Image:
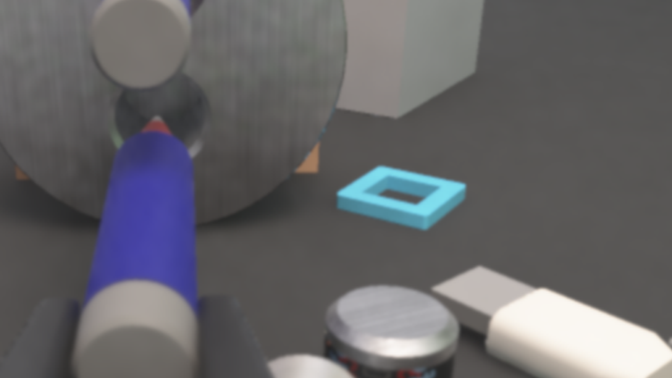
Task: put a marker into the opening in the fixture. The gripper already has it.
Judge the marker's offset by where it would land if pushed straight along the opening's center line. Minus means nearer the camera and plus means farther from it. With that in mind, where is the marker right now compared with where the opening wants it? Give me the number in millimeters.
-3.5 mm

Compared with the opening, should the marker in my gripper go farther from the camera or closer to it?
It should go farther from the camera.

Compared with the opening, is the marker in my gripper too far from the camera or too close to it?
It's too close to the camera.
